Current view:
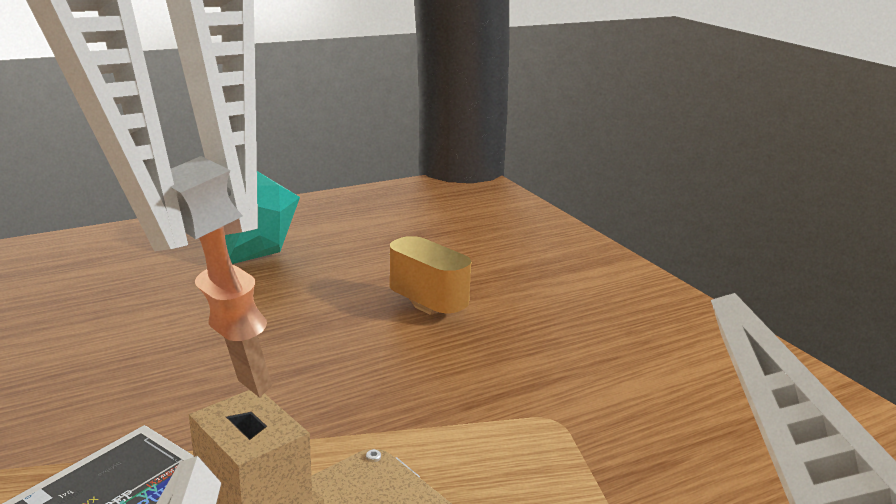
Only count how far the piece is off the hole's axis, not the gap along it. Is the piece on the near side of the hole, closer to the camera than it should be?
No
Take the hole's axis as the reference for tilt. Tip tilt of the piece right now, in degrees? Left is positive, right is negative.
-10°
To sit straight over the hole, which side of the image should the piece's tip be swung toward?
Left
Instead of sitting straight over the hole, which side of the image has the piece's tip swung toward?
Right
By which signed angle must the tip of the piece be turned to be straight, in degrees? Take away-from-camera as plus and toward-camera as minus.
-5°
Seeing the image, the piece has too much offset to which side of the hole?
The right
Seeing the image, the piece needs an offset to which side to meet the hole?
The left
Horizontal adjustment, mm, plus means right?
-2.7 mm
